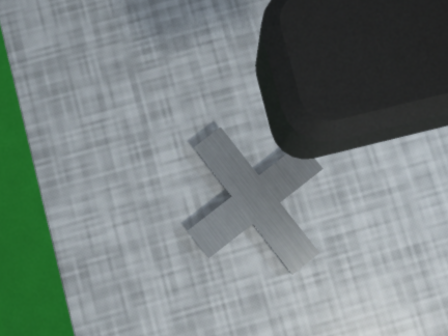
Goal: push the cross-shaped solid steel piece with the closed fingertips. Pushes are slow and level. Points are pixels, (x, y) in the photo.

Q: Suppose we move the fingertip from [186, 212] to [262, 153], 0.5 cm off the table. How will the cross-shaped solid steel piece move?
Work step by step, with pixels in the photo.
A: In the photo, it goes mostly right.
The center of mass is at [255, 199].
The push's line passes above the center of mass.
Pushing right, above the center of mass, turns it clockwise.
Answer: It slides, and turns clockwise by about 40° (seen from above).
